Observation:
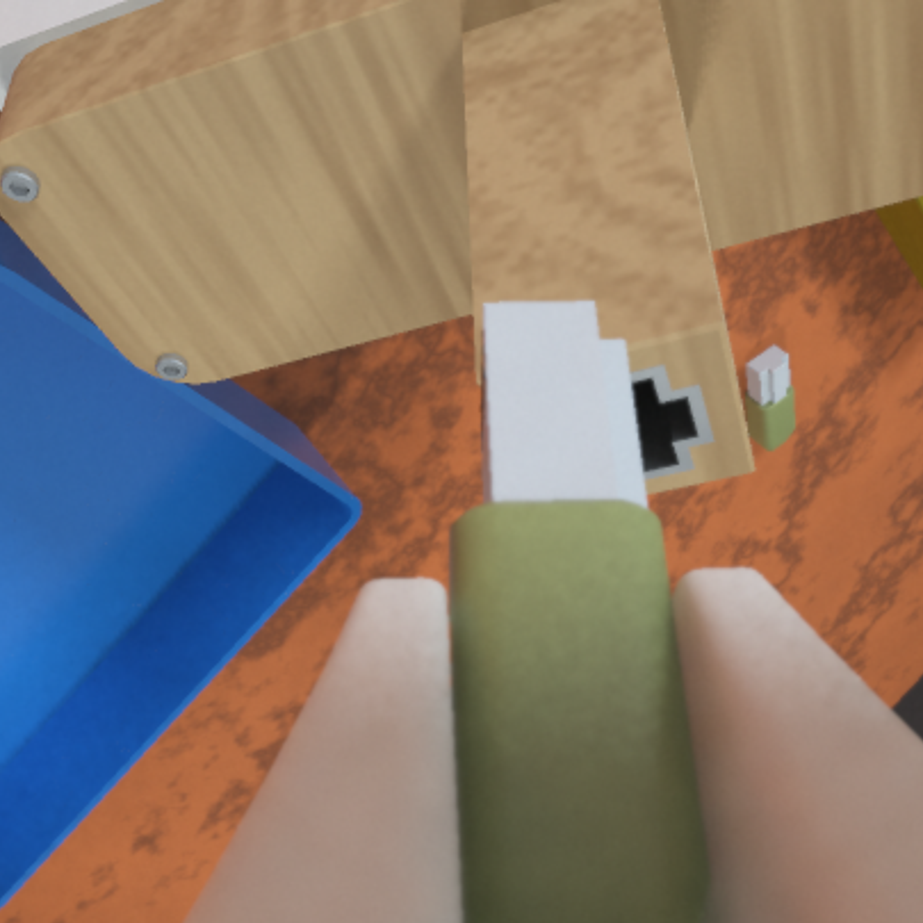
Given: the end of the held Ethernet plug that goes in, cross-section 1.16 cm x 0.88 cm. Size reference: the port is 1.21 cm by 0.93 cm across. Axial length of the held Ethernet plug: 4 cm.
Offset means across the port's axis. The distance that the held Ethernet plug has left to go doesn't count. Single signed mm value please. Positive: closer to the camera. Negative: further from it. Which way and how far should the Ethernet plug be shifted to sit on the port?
-21
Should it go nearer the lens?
No
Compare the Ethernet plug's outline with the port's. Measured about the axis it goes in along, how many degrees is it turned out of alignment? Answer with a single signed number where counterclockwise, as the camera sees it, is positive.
-19 degrees
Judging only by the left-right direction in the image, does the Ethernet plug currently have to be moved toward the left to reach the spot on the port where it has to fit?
No
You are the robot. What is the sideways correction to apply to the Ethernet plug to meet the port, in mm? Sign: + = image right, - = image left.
+6 mm
